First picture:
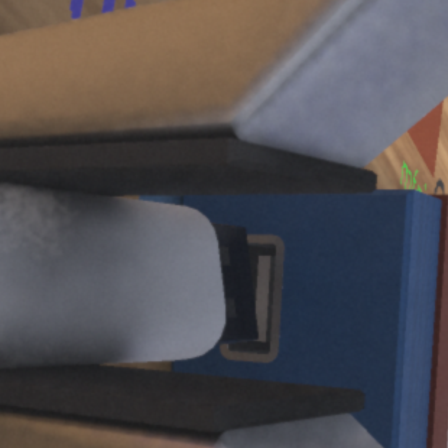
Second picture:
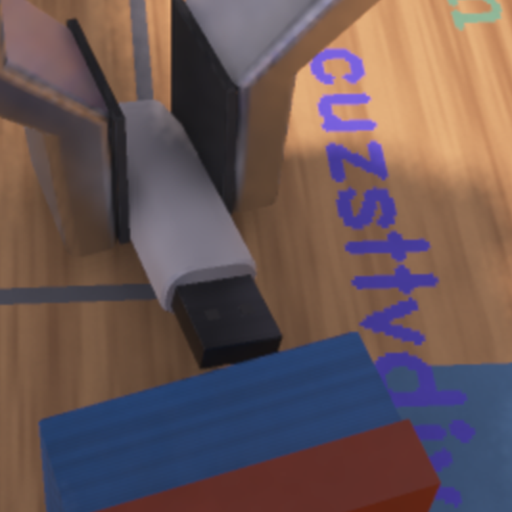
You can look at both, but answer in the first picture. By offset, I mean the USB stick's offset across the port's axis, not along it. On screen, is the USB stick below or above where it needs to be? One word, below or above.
above
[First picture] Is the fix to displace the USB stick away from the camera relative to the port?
Yes
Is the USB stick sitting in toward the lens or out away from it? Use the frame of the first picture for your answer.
in
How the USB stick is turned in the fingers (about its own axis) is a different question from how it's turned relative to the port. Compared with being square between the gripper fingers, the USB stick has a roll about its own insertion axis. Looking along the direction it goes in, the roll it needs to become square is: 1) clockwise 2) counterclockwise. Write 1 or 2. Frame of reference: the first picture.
1
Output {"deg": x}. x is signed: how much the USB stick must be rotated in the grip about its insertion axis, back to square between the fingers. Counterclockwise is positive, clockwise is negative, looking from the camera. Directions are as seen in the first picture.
{"deg": -10}
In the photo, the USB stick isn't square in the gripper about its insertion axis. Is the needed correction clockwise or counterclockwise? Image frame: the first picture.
Clockwise
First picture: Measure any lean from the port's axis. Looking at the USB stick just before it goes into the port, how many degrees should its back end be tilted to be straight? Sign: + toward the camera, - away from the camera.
+7°
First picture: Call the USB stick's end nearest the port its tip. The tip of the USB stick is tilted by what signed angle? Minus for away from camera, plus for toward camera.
+7°
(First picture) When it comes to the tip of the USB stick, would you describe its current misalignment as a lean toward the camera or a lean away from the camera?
Toward
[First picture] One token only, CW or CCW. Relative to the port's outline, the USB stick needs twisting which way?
CW
